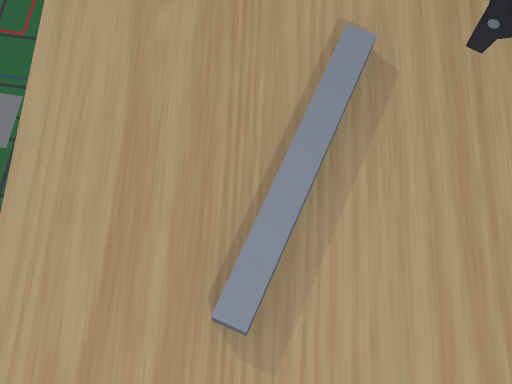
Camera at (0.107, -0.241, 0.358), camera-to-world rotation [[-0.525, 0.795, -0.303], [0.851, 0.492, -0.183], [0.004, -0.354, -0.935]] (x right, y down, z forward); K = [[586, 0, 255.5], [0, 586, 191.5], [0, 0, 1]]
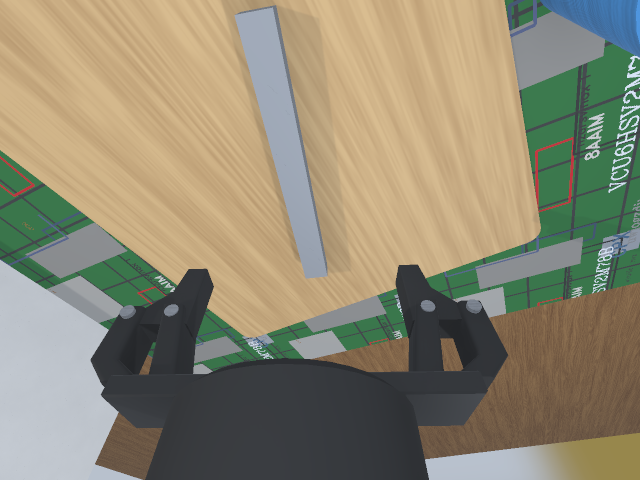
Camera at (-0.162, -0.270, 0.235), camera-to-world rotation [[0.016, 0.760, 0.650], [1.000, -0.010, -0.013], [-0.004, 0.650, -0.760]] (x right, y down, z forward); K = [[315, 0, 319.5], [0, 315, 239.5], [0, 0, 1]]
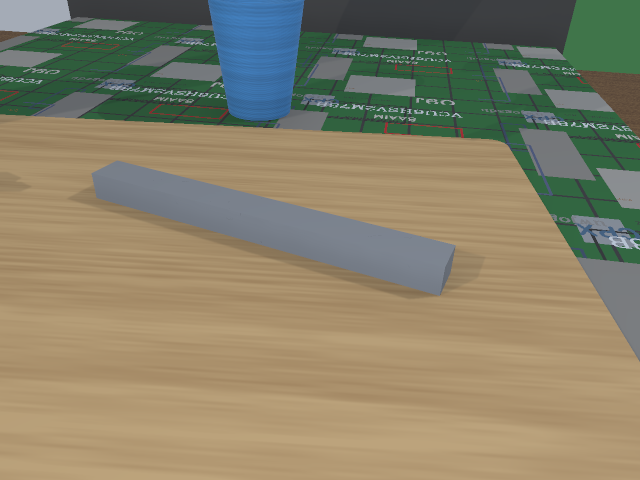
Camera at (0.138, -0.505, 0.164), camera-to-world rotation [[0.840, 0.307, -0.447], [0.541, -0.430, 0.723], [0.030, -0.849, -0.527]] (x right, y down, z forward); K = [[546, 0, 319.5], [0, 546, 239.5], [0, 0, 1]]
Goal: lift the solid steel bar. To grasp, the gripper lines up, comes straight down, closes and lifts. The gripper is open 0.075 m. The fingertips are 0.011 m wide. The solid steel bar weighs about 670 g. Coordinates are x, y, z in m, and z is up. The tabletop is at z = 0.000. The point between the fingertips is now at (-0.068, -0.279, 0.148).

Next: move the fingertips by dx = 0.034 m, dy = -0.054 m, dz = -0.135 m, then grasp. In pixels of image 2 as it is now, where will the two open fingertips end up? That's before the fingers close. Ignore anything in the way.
(198, 182) and (291, 179)

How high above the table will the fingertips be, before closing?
0.013 m

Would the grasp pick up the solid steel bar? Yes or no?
No

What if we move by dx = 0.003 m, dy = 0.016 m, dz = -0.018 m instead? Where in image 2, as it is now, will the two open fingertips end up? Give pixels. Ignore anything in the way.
(258, 253) and (424, 250)

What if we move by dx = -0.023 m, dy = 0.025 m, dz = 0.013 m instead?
(260, 260) and (494, 255)
